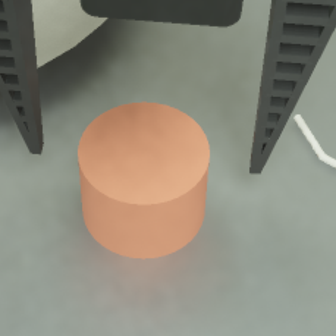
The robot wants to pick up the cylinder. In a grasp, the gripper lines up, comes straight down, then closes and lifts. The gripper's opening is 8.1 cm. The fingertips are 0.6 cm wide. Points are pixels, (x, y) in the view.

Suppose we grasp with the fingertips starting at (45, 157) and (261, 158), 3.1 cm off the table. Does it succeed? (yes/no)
yes
